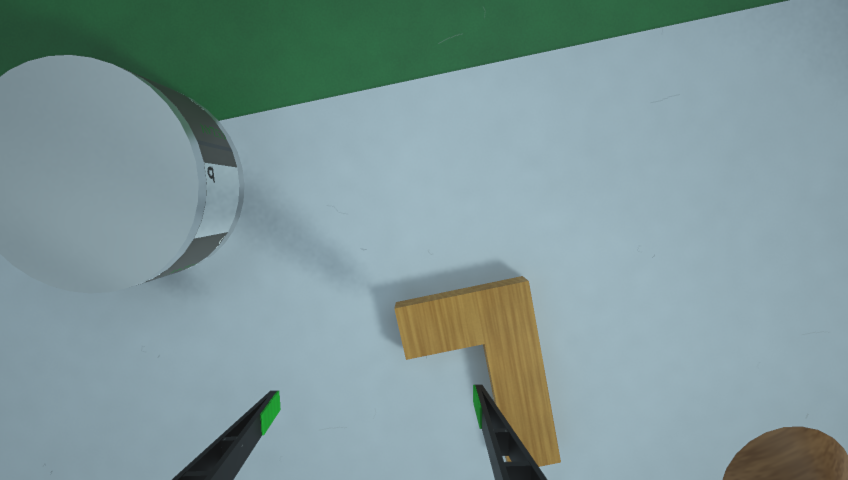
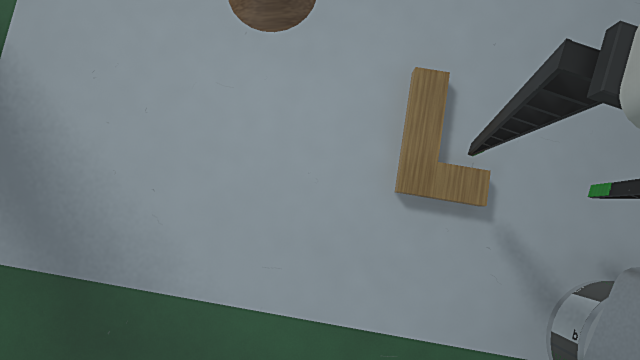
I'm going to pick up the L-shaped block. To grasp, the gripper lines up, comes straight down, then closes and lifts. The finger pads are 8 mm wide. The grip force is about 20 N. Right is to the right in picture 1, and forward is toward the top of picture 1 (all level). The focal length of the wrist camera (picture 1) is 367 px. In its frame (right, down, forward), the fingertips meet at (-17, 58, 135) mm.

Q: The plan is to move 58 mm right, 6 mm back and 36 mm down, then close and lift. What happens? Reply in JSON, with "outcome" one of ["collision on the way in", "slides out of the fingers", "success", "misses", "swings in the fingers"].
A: {"outcome": "success"}

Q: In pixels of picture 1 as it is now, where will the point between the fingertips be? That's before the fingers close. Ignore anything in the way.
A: (509, 364)

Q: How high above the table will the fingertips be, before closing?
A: 7 mm

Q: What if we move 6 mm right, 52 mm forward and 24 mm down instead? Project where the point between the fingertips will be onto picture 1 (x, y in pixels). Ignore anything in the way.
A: (395, 248)

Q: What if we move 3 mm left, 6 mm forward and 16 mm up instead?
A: (360, 407)
